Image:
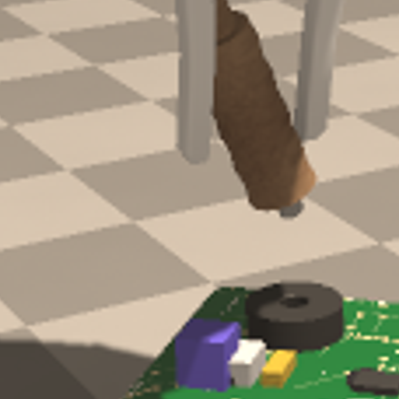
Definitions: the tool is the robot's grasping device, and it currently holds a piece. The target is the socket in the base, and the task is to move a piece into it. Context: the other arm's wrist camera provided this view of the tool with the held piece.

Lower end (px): (292, 211)
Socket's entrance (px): (294, 301)
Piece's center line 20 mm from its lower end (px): (250, 114)
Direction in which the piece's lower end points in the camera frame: [0.33, 0.72, 0.61]
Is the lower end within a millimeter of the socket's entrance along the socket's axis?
No
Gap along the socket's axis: 16.2 mm
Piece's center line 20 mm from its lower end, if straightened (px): (288, 97)
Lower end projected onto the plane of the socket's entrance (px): (294, 298)
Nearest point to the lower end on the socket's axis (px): (292, 213)
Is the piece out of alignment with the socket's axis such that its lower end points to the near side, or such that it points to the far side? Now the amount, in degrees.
12° to the far side
